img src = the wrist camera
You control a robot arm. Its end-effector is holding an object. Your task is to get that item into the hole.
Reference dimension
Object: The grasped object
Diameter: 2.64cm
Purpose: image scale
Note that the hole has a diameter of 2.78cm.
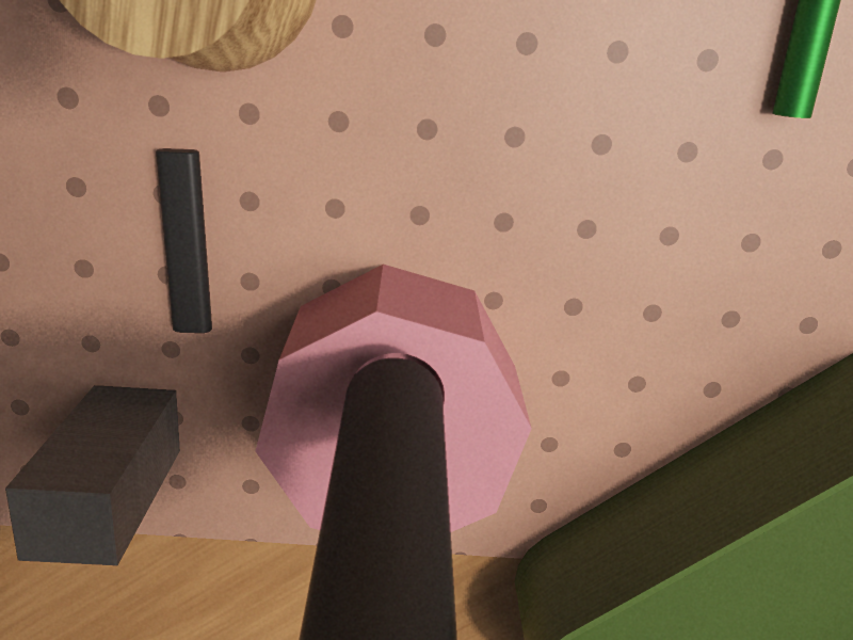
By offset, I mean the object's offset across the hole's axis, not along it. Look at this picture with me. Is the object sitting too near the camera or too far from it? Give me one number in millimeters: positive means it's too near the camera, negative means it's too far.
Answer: +5 mm
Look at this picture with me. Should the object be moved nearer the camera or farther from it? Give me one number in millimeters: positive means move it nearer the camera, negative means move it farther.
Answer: -5 mm
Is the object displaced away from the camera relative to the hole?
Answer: No
